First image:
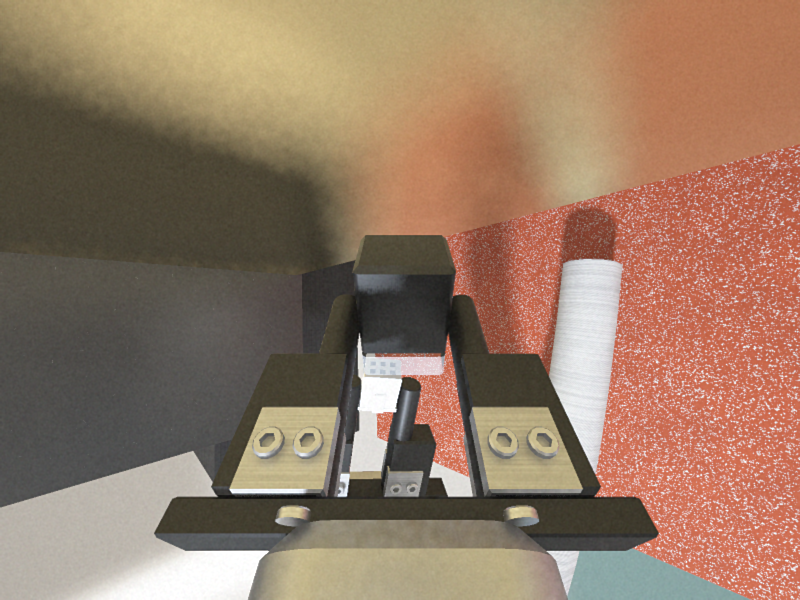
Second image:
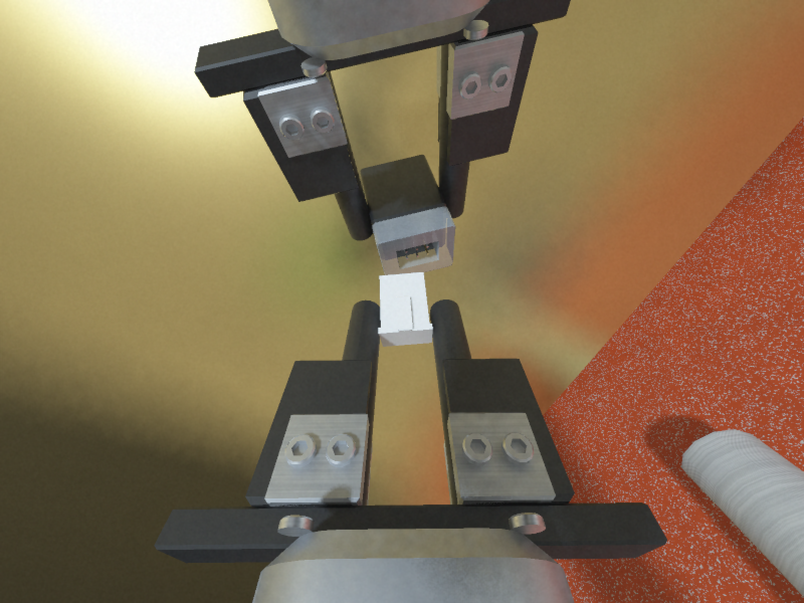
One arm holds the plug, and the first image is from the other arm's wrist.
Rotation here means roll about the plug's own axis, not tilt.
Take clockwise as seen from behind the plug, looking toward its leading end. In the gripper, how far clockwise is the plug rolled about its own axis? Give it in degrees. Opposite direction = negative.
-3
